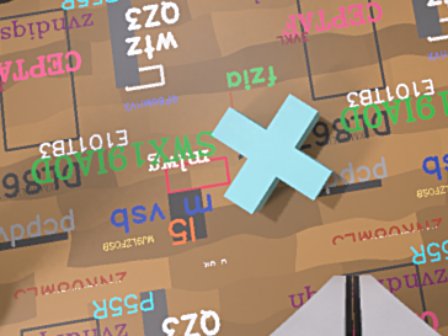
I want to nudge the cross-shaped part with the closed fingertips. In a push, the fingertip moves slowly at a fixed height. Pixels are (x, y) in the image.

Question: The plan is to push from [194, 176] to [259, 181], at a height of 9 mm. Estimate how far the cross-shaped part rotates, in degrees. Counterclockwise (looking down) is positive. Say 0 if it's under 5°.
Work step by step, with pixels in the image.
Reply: In the image, it goes mostly right.
The center of mass is at [274, 153].
The push's line passes below the center of mass.
Pushing right, below the center of mass, turns it counterclockwise.
Answer: 30
